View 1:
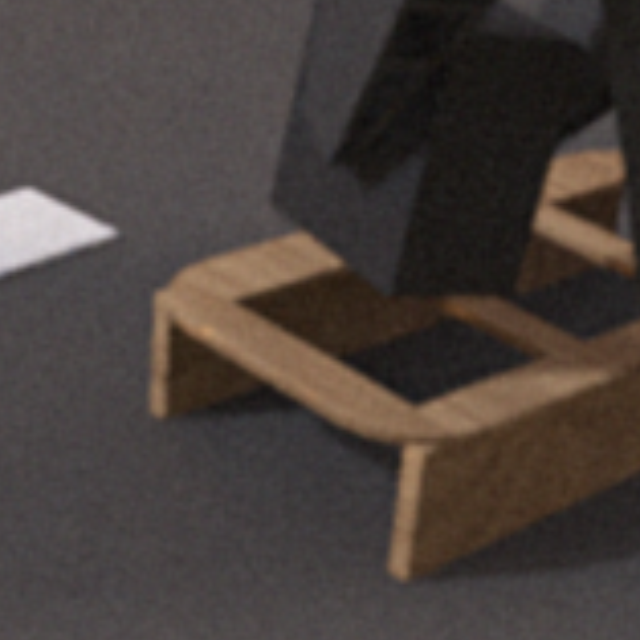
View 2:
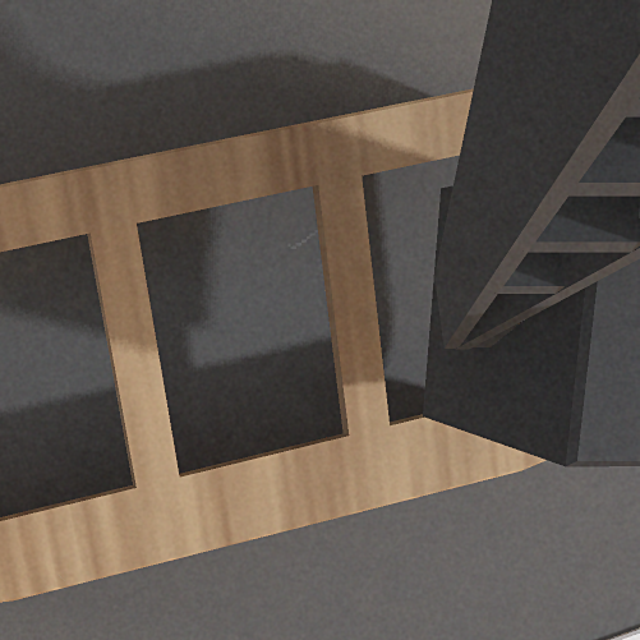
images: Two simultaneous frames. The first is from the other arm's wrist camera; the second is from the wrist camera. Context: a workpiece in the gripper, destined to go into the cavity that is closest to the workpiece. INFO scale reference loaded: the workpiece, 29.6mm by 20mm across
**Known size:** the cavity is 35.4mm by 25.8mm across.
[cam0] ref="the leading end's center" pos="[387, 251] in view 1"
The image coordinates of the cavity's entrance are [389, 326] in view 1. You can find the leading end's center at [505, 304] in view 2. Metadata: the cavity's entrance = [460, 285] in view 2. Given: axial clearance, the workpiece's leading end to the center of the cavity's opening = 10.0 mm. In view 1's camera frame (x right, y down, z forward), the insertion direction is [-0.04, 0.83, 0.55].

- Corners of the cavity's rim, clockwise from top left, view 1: [229, 300], [367, 257], [553, 354], [415, 408]
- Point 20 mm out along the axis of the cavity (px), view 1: [404, 188]
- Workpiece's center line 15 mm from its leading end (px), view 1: [415, 145]
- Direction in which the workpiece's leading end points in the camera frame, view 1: [-0.19, 0.85, 0.49]
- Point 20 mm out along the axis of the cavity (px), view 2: [561, 289]
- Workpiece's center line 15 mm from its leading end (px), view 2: [570, 308]
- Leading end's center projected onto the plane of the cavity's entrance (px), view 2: [458, 301]
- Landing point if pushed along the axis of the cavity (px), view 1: [380, 319]
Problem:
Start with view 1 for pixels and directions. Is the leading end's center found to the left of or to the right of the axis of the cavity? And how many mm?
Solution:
Left, 1 mm
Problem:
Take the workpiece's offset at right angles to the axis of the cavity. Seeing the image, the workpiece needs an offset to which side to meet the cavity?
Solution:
The right
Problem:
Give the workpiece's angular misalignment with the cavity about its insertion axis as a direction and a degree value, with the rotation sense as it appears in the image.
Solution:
clockwise 11 deg
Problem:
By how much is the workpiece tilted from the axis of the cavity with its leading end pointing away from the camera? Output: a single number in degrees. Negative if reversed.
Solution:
-5
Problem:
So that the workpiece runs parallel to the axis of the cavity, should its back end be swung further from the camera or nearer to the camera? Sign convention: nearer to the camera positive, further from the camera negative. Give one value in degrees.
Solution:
5
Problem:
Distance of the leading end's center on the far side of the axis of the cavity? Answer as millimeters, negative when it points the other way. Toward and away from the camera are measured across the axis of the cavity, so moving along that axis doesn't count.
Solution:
2
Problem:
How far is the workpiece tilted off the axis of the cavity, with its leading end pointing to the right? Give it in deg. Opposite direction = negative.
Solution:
-8
